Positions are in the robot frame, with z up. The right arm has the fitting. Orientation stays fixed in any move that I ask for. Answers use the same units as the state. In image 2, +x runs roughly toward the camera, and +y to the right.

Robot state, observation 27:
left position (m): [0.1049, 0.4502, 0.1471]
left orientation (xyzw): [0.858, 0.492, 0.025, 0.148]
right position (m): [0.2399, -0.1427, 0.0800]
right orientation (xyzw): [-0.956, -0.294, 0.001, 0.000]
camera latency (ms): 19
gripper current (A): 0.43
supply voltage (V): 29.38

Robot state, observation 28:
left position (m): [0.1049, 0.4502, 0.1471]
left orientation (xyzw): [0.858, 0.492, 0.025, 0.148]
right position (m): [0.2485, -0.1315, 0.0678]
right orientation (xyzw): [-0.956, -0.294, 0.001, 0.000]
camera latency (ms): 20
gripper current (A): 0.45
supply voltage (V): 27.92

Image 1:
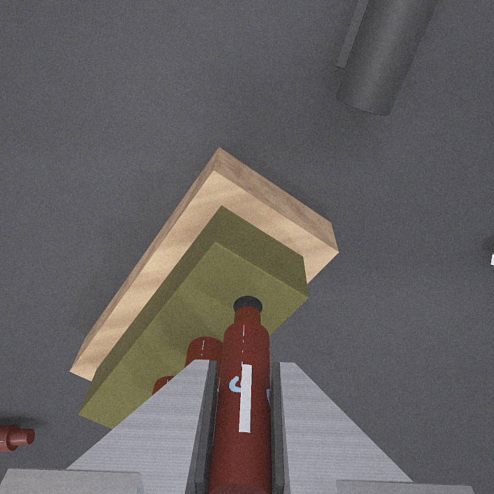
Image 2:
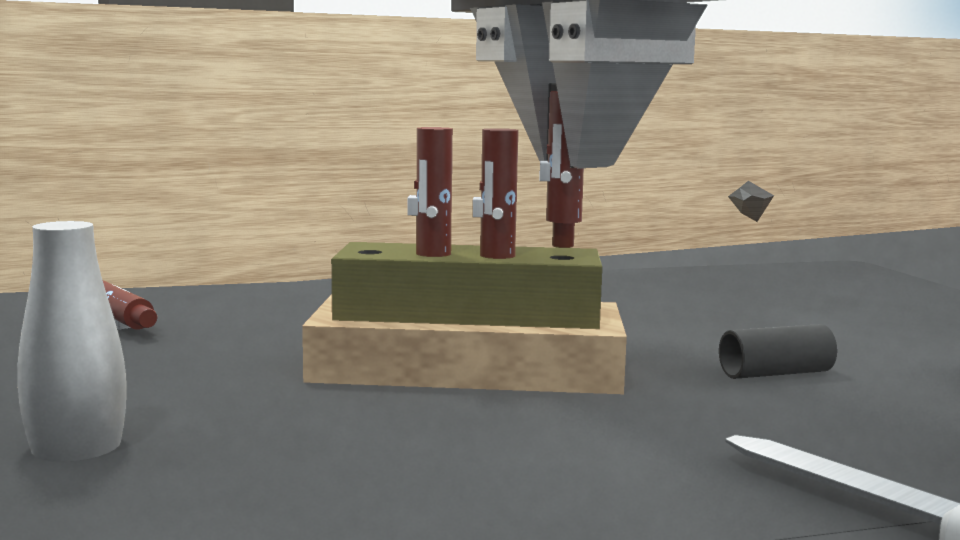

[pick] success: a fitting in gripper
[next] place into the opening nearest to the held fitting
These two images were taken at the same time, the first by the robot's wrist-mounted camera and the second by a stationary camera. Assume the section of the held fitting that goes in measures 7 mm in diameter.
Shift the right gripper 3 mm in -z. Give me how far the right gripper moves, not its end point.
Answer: [0.0000, 0.0000, -0.0030]
